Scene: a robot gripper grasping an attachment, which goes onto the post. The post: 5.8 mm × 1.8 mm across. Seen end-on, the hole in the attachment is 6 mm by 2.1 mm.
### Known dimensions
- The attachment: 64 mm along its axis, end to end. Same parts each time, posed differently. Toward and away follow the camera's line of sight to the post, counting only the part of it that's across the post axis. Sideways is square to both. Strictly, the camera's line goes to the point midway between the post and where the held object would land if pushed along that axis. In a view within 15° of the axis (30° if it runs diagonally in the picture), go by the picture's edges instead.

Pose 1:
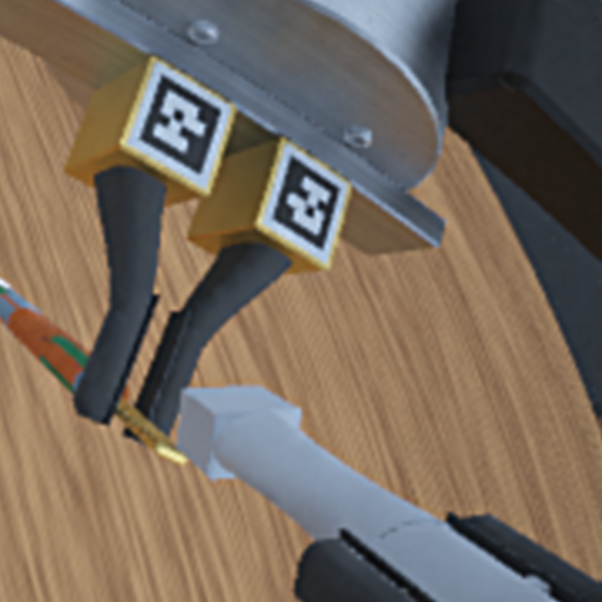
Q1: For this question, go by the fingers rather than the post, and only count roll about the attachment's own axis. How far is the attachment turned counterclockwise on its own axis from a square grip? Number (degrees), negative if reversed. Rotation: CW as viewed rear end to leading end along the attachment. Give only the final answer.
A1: 0
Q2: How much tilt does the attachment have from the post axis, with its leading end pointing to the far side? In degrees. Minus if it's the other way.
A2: 2

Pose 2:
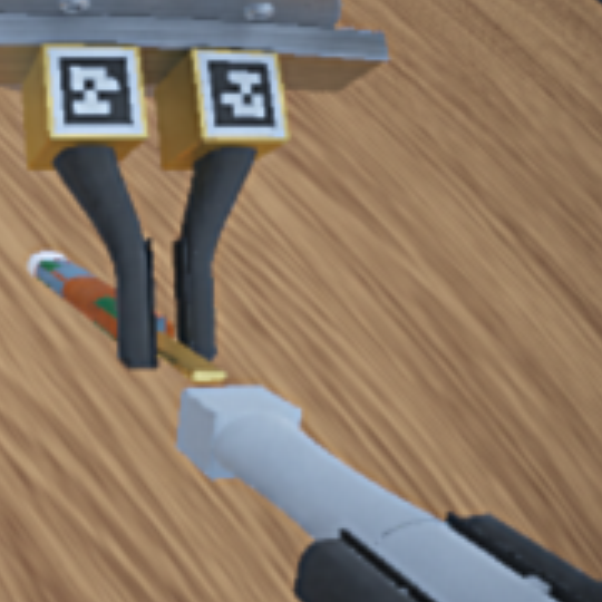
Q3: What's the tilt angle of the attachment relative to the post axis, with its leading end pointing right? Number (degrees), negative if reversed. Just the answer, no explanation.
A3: -2
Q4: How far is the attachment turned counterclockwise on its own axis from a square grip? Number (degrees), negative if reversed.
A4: 0
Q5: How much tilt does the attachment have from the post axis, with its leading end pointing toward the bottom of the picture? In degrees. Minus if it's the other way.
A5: 0

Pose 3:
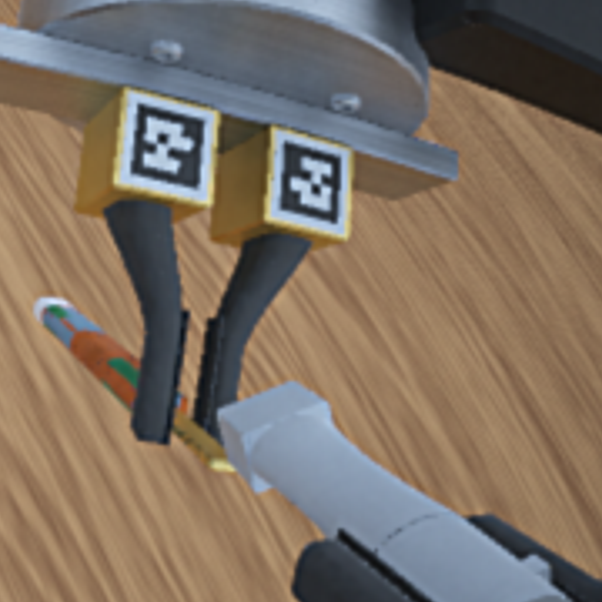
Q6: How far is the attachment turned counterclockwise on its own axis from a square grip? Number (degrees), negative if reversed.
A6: 20
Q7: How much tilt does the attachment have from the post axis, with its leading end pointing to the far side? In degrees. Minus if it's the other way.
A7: 5

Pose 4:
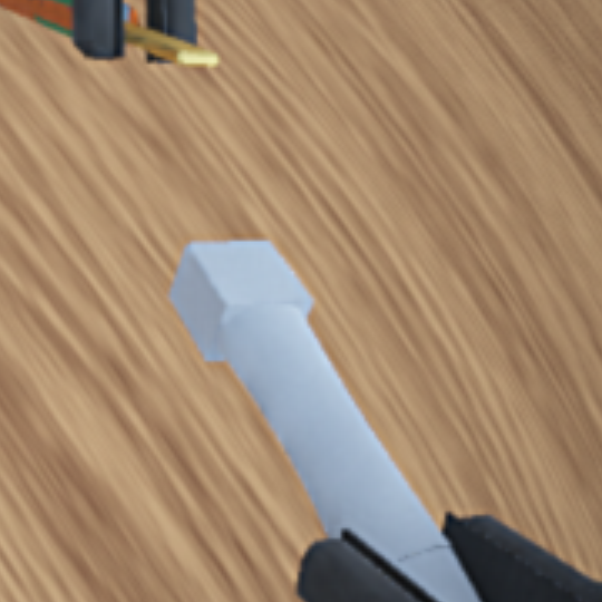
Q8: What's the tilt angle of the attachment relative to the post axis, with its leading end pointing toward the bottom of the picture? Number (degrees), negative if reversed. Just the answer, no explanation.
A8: -12
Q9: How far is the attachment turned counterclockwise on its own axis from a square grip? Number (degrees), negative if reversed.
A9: -2
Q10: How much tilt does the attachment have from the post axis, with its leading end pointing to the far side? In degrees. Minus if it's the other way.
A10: -10

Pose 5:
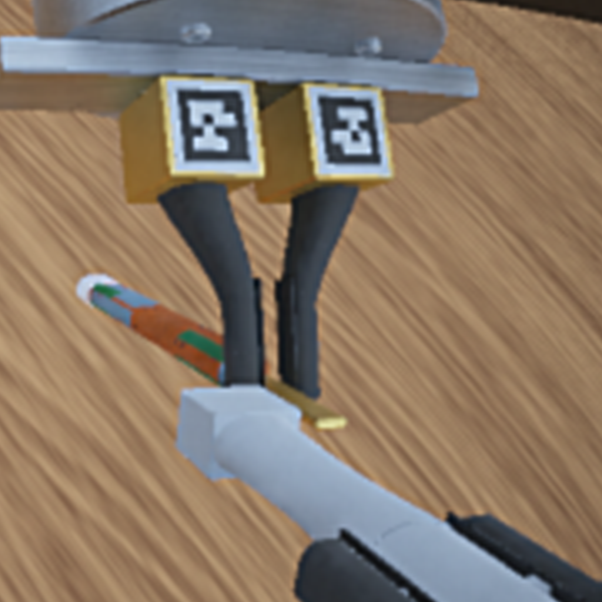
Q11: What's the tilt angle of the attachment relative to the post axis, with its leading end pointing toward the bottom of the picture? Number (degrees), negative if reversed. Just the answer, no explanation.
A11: 0
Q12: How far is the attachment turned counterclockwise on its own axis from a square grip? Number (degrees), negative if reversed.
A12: 0
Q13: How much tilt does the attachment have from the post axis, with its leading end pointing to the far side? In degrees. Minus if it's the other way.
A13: 0

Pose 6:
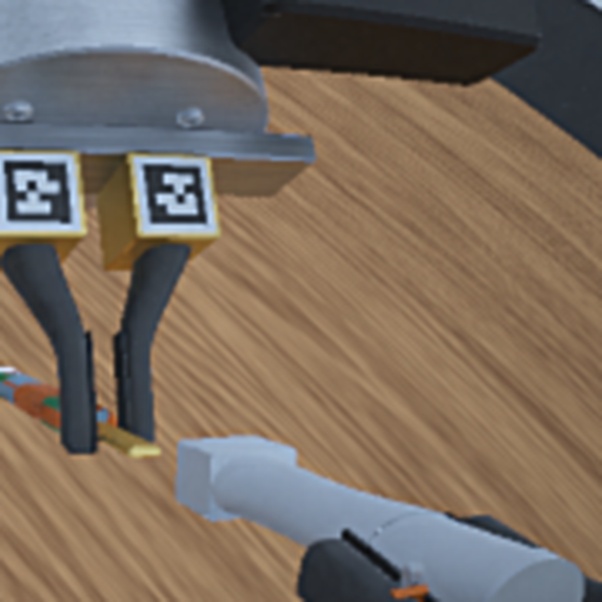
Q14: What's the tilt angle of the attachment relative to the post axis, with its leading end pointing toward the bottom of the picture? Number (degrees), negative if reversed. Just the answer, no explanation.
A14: 0
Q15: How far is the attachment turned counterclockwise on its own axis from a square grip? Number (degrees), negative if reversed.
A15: 0
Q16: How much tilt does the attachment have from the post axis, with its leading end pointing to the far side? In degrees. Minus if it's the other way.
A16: 0

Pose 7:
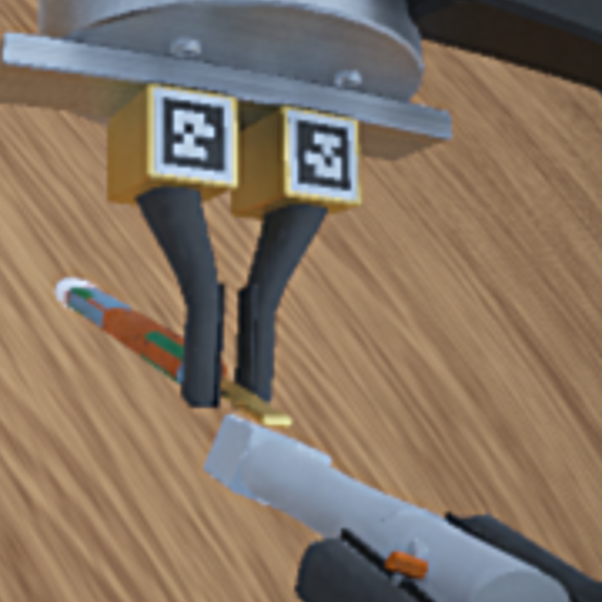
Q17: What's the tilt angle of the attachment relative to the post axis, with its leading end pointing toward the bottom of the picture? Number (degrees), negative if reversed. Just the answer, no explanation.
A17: 3
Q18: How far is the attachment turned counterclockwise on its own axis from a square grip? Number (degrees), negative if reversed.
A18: -22
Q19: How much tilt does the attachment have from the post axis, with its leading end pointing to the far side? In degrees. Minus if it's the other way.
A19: 9

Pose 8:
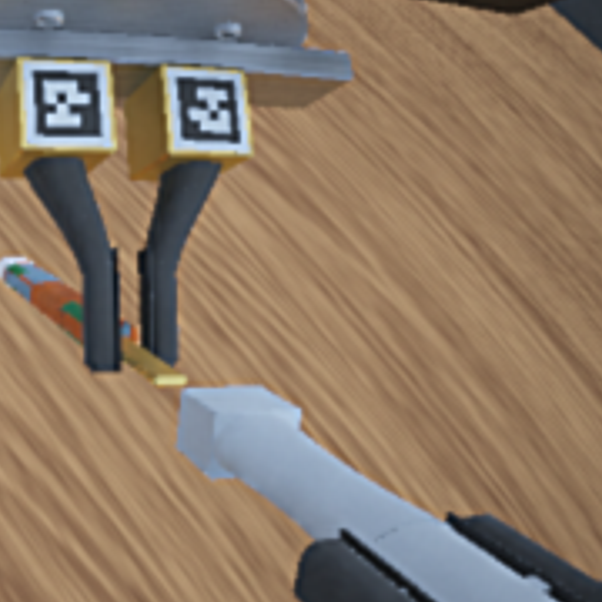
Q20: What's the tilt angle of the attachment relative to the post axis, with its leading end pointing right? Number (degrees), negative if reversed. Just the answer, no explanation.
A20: 0
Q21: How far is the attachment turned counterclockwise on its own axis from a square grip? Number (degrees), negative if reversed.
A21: 0
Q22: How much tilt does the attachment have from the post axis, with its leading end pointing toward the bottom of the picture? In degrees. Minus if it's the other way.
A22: 0
